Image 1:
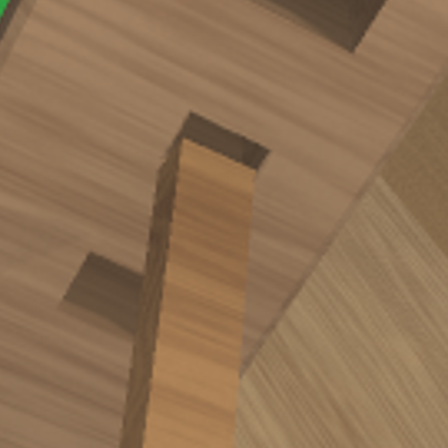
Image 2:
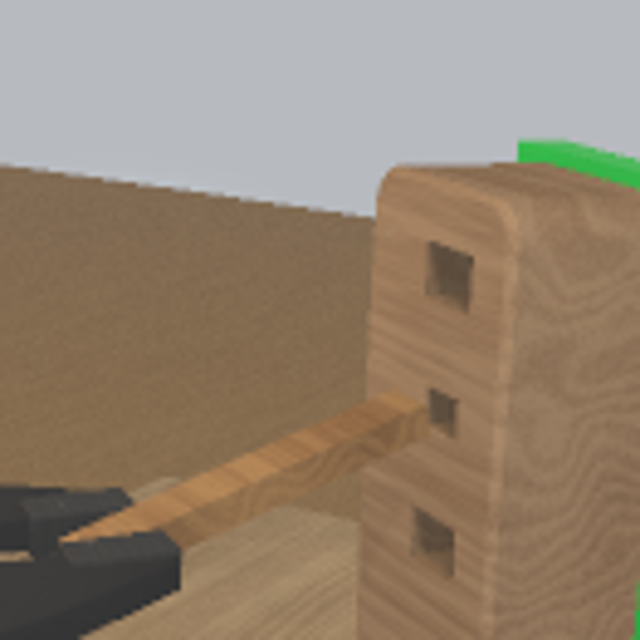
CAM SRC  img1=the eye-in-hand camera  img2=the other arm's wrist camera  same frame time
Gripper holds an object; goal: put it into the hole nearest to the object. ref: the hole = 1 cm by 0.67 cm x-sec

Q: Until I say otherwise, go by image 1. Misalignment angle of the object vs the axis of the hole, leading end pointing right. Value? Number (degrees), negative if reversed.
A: 1

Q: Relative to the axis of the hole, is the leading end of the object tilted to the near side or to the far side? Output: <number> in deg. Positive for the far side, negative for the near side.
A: -15

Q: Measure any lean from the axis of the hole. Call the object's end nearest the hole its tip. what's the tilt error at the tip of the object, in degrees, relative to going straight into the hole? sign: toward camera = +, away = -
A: +15°

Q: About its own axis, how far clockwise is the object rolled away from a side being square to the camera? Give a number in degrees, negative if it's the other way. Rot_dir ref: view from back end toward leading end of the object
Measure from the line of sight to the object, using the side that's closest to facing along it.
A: 24

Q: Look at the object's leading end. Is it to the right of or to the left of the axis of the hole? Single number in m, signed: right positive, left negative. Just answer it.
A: -0.0010
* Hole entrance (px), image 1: [216, 156]
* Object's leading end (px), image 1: [206, 169]
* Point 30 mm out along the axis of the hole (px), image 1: [205, 305]
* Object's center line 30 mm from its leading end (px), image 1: [182, 386]
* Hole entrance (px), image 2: [439, 413]
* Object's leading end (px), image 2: [411, 412]
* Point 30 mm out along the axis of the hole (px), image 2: [277, 432]
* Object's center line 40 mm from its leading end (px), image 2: [204, 506]
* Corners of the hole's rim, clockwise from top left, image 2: [425, 385], [456, 402], [454, 441], [423, 424]
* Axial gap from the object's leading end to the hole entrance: 0.0048 m
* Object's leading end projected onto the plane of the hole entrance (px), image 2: [436, 409]
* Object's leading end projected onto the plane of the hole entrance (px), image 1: [208, 149]

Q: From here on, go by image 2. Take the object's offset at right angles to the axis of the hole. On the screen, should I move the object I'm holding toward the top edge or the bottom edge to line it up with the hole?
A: bottom
